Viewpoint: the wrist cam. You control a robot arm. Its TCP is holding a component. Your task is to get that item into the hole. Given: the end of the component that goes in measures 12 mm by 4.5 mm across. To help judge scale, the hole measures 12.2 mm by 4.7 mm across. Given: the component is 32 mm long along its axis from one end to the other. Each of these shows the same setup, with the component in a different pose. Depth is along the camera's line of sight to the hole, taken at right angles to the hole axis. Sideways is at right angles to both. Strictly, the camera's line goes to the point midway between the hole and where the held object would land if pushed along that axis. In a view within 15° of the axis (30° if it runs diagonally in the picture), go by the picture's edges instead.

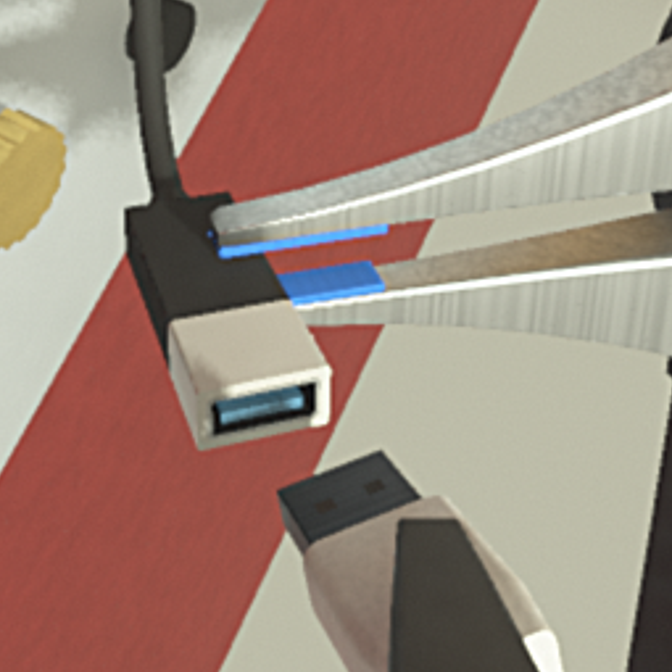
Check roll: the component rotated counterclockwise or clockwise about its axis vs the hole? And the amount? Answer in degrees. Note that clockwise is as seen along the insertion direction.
Counterclockwise, 8 degrees
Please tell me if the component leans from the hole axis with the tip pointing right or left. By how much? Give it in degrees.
Left, 6 degrees
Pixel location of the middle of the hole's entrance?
(264, 408)

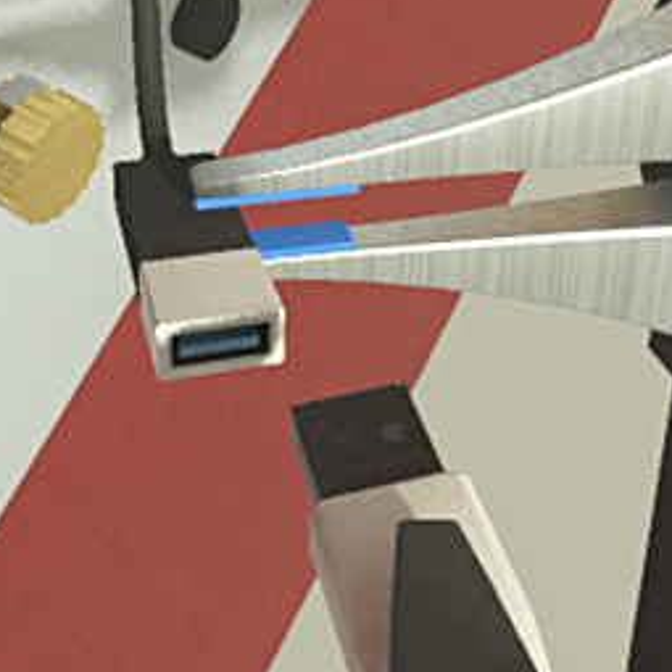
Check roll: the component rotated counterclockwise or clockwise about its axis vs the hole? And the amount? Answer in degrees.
Counterclockwise, 4 degrees
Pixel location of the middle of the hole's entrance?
(221, 344)

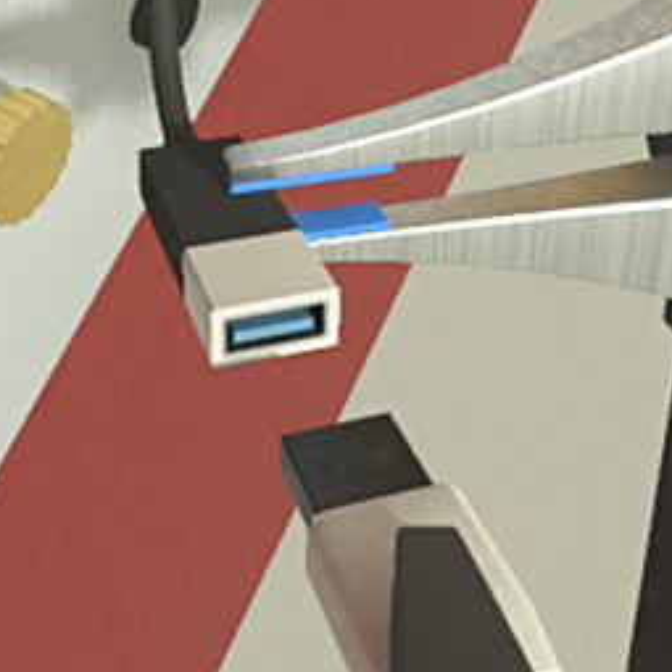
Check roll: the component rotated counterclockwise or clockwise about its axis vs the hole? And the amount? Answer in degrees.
0 degrees
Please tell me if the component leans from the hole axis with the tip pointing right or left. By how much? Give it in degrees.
0 degrees
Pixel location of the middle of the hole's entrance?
(275, 327)

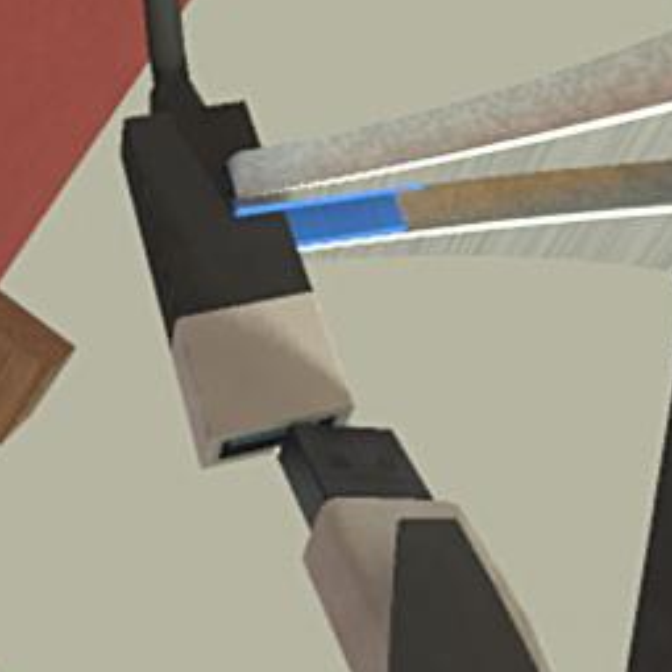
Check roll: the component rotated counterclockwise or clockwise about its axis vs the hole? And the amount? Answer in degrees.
Clockwise, 18 degrees
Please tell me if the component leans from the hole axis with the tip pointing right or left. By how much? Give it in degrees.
Left, 6 degrees
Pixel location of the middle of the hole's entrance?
(277, 437)

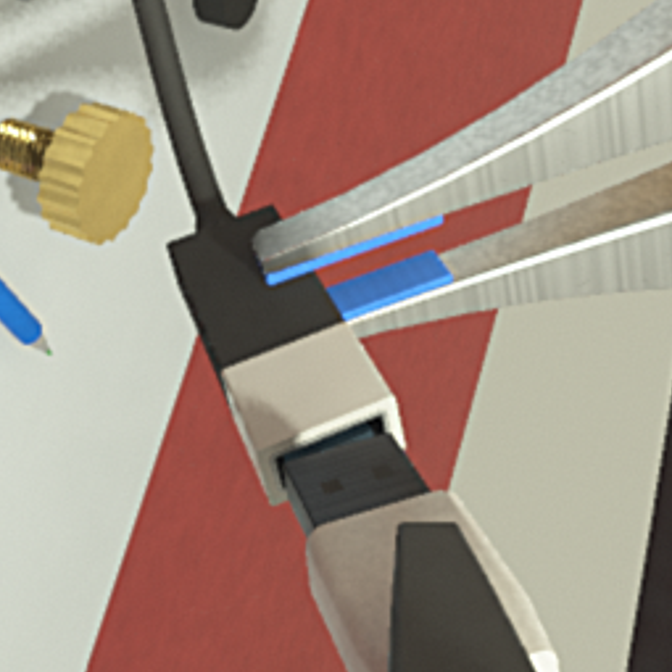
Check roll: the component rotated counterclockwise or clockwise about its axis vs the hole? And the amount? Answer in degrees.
Clockwise, 8 degrees
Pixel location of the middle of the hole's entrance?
(332, 451)

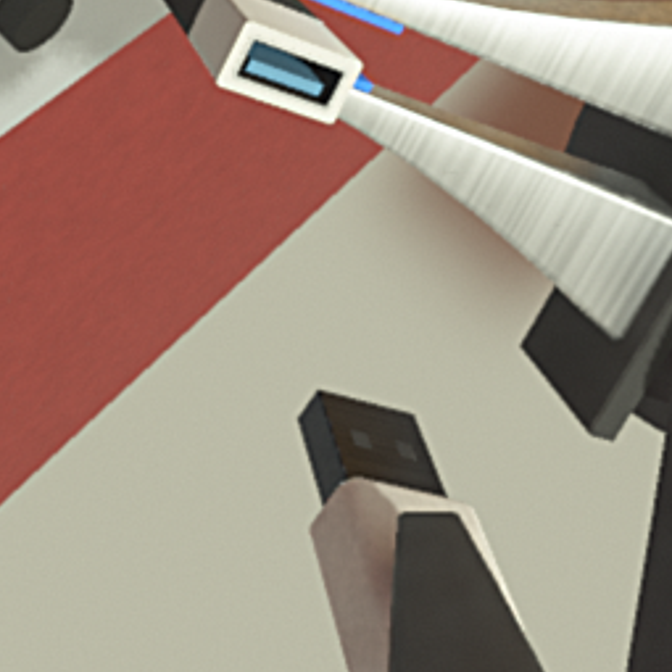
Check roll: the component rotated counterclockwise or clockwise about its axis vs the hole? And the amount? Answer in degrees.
0 degrees
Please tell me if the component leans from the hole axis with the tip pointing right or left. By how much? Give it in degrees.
Right, 9 degrees
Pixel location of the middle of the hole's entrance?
(291, 73)

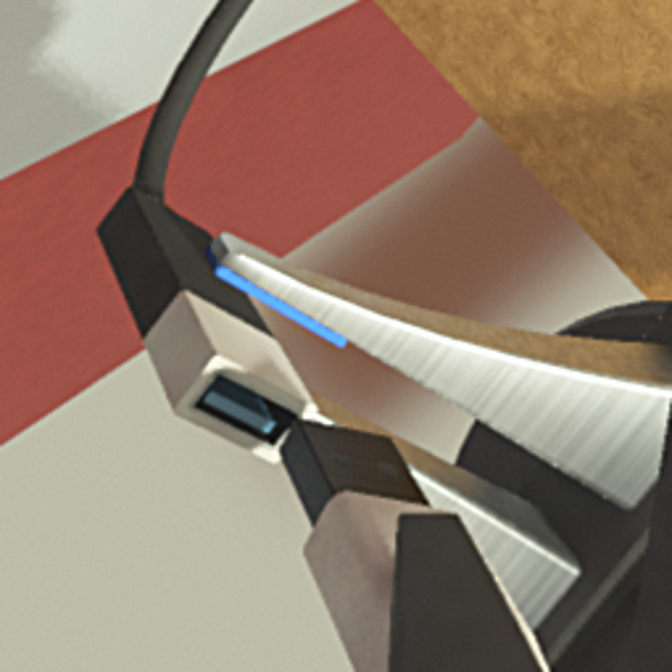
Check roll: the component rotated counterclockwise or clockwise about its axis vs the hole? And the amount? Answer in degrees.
Counterclockwise, 14 degrees
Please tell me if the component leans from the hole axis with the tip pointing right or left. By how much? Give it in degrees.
Right, 3 degrees
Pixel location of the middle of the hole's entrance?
(246, 410)

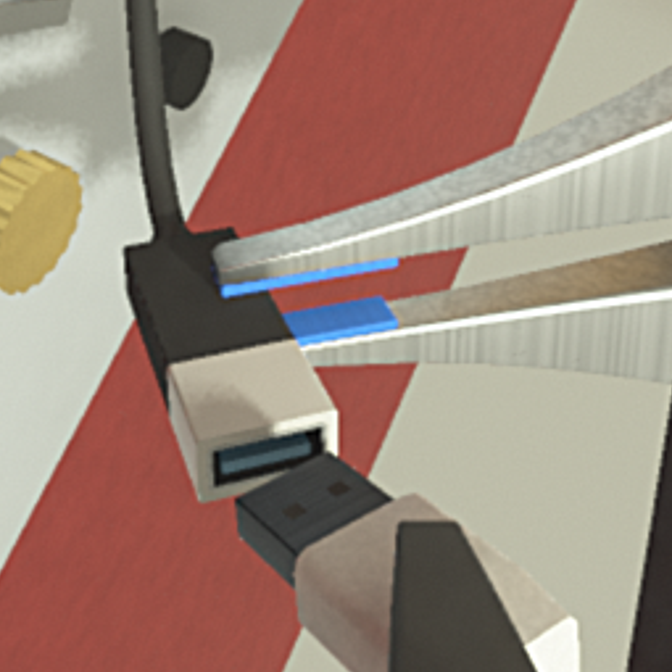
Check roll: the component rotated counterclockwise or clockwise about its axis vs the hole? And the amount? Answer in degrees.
0 degrees
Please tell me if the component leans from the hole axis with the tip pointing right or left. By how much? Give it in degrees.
Left, 19 degrees
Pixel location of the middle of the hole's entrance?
(268, 456)
